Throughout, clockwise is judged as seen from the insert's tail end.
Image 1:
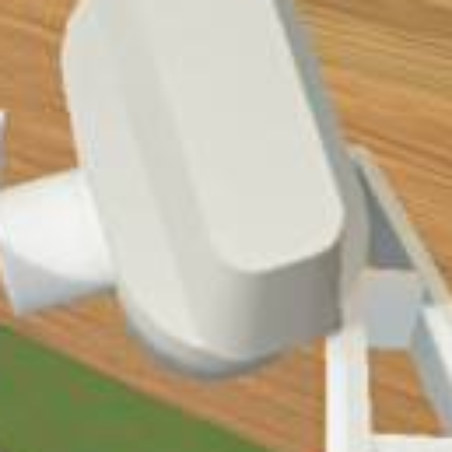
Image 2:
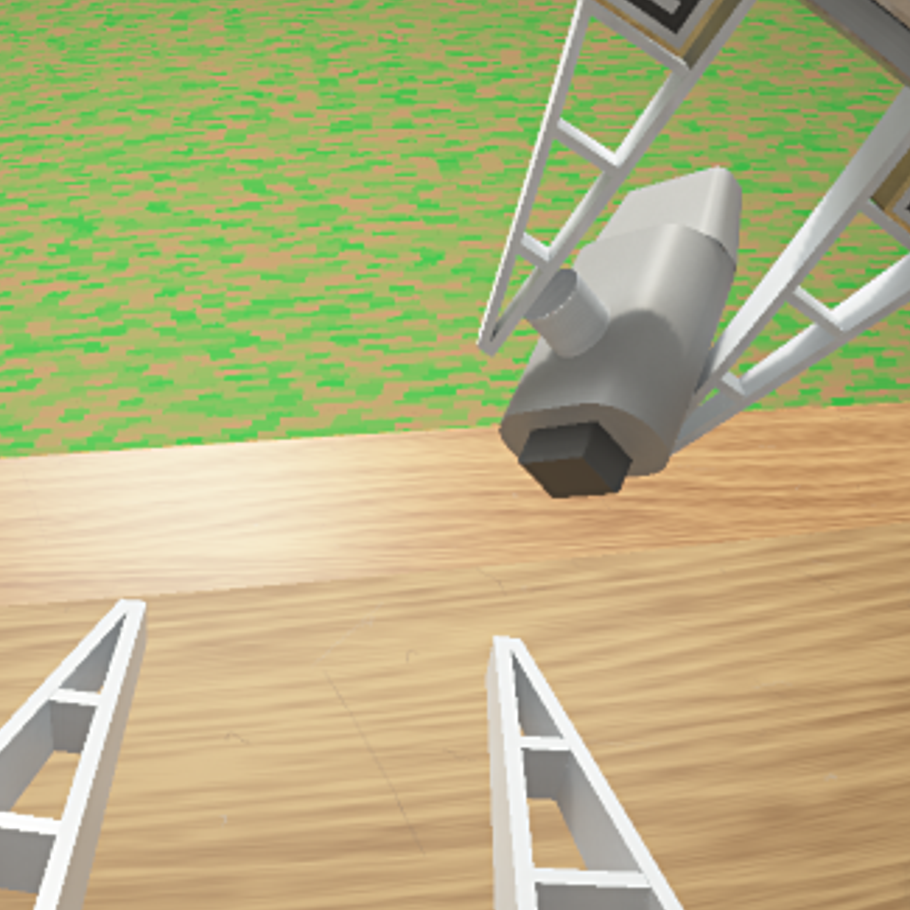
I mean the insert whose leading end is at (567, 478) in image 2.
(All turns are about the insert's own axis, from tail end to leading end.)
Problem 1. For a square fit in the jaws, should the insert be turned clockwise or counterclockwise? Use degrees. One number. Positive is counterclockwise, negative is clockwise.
-23

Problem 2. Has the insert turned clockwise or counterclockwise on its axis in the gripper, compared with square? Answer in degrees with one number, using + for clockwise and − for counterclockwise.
-23
